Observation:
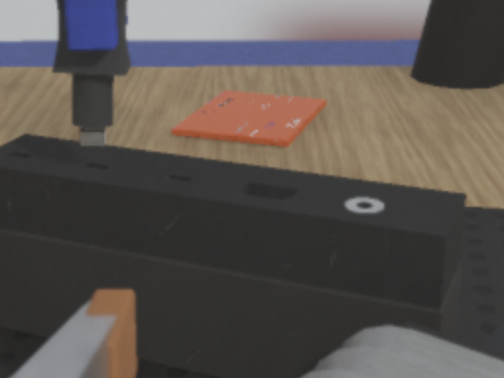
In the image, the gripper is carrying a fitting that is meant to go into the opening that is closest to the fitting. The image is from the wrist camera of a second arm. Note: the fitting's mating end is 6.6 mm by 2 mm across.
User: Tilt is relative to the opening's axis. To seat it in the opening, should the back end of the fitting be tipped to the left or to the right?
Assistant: left
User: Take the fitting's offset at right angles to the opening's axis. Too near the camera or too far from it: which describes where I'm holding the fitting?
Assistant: Too near the camera.
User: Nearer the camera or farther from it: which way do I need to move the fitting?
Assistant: Farther from it.
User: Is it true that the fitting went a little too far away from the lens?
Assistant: No
